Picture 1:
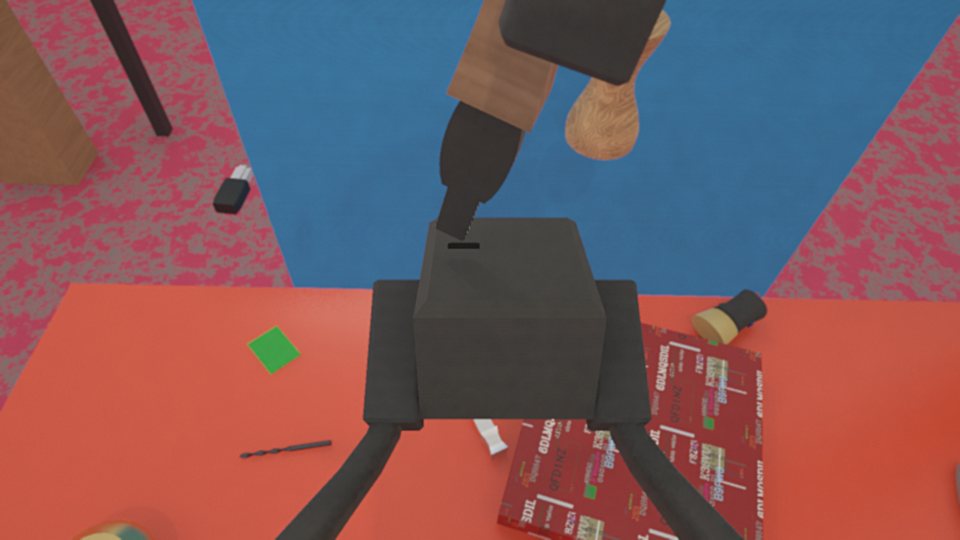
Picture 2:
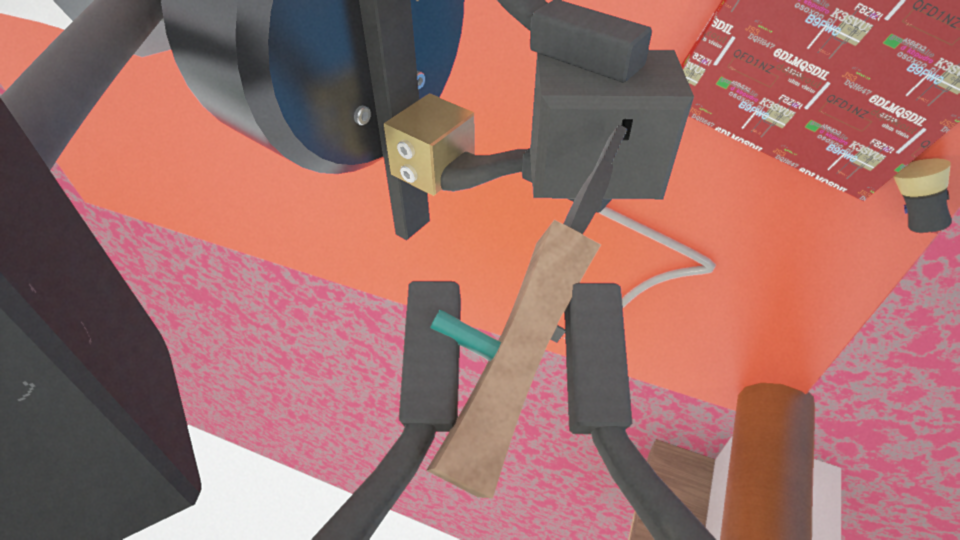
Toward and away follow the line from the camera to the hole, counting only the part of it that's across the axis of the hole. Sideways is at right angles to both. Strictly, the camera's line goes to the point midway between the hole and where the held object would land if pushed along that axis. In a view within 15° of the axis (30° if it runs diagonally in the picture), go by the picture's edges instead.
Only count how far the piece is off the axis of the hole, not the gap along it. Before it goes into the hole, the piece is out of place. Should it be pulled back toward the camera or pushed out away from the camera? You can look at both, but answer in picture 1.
Pushed out
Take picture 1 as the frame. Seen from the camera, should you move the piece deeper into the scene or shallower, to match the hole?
Deeper
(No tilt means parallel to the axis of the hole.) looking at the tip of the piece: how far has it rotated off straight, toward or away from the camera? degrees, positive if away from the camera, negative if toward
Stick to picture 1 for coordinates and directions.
+25°
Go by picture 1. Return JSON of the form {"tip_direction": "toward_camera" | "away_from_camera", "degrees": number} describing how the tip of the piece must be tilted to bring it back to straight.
{"tip_direction": "toward_camera", "degrees": 25}
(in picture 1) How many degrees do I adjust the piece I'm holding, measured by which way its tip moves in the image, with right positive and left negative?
14°
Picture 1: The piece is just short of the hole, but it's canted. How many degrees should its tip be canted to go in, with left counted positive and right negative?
-14°
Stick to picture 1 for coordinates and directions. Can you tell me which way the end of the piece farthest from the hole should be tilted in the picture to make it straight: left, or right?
Left
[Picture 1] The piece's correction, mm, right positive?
2 mm
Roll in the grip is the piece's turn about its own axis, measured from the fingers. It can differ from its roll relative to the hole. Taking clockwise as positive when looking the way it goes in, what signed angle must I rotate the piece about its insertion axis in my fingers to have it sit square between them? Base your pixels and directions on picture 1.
-14°
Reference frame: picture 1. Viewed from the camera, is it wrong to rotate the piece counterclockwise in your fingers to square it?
No
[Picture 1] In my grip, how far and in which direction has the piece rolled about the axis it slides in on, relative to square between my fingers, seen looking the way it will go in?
14° clockwise
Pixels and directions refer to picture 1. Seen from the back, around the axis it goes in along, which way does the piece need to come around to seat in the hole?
Counterclockwise
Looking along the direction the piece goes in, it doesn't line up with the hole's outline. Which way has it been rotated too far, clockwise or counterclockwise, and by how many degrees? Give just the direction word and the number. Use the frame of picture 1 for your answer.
clockwise 17
